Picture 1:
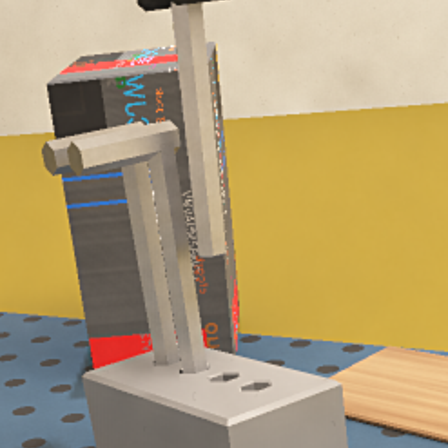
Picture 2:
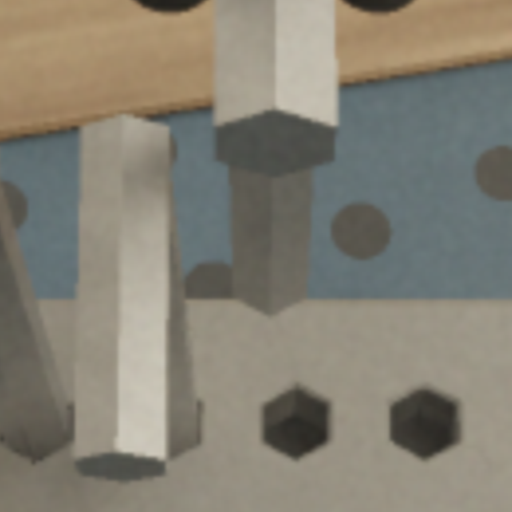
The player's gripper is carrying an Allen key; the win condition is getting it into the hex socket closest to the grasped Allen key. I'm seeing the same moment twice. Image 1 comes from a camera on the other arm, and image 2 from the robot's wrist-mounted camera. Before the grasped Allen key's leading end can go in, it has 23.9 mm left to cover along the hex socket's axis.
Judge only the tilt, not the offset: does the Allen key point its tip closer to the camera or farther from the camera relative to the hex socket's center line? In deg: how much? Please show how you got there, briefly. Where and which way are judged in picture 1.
If it were straight, the Allen key would be seen about 80° from end-on
It's seen about 81° from end-on
Its tail end leans 81 - 80 = 1° farther from the camera, so its tip points closer to the camera
Answer: 1° closer
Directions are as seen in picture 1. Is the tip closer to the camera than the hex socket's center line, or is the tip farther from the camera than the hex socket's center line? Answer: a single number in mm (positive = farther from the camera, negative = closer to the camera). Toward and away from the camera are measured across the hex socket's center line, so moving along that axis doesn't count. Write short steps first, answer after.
Picture 1: tip at (212, 255), hex socket at (223, 376)
Picture 2: tip at (270, 280), hex socket at (295, 421)
Let g be the gap along the axis, d the offset away from picture 1's camera, and s the offset to the right in picture 1
s ≈ 1.3 mm
In picture 1 it looks 23.8 mm out along the axis: 0.96 g + 0.28 d = 23.8
In picture 2 it looks -2.2 mm across the axis (right is positive): -0.86 d + 0.51 s = -2.2
Solving: g = 23.8 mm, d = 3.3 mm
Answer: 3.3
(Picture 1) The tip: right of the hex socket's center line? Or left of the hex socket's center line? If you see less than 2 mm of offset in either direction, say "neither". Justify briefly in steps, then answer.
Tip at (212, 255), hex socket at (223, 376)
Gap along the axis ≈ 23.9 mm
Pushed straight in, it lands at (229, 371)
Its miss has a component of 6.0 px right
Scale that way ≈ 4.8 px/mm
Offset = 6.0 / 4.8 = 1.2 mm
Answer: neither
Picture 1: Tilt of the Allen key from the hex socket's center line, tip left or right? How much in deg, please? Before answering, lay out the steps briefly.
Tip at (212, 255)
30 mm back along its center line: (195, 89)
If it were straight, that would be at (189, 90)
The difference has a component of 6.3 px right
At about 5.36 px/mm, that's 6.3 / 5.36 = 1.2 mm
Its tail end leans asin(1.2 / 30) = 2° that way, so its tip points left
Answer: 2° left
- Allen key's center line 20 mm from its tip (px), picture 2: (271, 144)
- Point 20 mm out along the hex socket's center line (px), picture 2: (297, 335)
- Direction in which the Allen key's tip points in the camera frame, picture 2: [-0.01, 0.27, 0.96]
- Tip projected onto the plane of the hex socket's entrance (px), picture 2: (270, 390)
